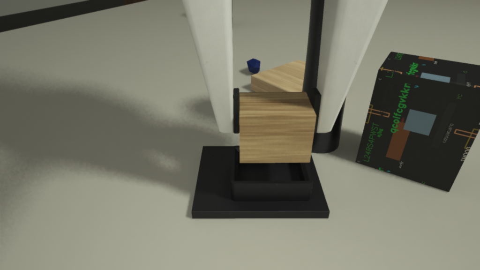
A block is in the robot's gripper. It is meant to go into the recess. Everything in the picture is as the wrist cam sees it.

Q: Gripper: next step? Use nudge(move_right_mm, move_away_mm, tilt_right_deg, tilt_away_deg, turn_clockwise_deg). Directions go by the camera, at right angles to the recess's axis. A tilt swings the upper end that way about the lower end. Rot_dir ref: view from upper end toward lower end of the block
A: nudge(-0.9, 6.4, 0, 0, 0)
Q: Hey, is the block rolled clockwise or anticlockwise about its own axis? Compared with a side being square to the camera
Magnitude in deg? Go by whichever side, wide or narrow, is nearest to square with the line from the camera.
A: anticlockwise, 7°
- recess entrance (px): (269, 162)
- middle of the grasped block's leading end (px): (272, 148)
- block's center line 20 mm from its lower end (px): (274, 109)
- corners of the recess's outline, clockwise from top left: (238, 149), (297, 149), (305, 178), (237, 178)
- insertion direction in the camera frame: [0.00, 0.84, 0.54]
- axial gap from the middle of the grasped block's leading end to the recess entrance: 13.6 mm
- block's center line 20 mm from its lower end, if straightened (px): (274, 110)
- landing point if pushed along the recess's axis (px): (270, 171)
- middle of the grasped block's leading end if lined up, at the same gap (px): (271, 140)
